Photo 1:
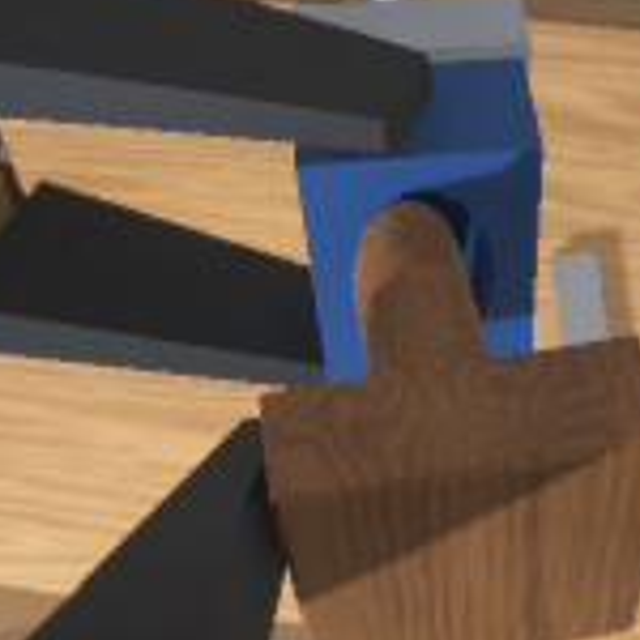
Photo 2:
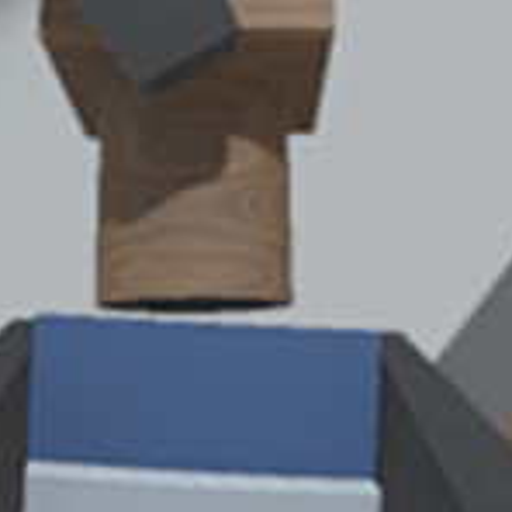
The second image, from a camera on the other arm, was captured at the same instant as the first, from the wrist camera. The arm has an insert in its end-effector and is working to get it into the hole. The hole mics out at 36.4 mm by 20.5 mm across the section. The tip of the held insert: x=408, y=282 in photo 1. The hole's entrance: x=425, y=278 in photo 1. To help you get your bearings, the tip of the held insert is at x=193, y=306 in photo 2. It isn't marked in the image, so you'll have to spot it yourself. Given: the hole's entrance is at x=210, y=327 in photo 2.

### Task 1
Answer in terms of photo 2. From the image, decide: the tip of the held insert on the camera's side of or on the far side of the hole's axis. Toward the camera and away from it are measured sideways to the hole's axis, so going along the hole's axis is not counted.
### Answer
Camera's side
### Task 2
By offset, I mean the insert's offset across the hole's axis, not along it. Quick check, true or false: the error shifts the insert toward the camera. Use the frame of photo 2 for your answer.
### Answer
True
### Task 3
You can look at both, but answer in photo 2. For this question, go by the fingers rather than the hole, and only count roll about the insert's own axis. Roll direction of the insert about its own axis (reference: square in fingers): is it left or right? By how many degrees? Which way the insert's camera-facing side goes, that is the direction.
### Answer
Right, 0.7°
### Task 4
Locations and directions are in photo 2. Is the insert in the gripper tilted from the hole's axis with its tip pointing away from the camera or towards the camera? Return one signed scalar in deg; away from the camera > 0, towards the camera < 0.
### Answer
-6.0
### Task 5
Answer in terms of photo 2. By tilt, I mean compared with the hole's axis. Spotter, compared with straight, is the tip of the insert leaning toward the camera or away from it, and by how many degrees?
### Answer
Toward the camera, 6.0°
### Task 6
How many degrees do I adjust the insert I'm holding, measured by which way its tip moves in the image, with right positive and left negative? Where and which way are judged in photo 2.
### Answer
-3.3°
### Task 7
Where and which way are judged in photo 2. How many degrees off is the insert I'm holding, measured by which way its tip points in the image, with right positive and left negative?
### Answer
3.3°
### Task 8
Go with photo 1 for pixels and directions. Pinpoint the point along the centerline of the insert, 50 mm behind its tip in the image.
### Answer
x=471, y=545
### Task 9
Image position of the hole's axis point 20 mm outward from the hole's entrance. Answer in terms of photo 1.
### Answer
x=435, y=375
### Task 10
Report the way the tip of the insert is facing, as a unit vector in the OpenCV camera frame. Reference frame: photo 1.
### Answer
[-0.20, -0.72, 0.67]
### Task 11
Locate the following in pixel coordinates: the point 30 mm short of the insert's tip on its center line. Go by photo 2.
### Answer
x=193, y=135
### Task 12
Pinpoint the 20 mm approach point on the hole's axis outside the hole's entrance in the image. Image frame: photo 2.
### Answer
x=217, y=210
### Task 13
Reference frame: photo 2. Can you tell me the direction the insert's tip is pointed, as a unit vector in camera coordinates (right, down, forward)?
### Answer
[0.01, 0.98, -0.21]
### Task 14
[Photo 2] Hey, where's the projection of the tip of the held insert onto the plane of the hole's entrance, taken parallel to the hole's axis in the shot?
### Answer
x=192, y=325
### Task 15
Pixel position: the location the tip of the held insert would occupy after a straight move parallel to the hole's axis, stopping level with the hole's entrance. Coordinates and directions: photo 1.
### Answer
x=406, y=267
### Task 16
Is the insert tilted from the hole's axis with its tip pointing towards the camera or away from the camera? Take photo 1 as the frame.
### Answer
Away
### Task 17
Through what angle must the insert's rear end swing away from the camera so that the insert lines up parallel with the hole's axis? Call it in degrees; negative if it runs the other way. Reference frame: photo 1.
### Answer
3.4
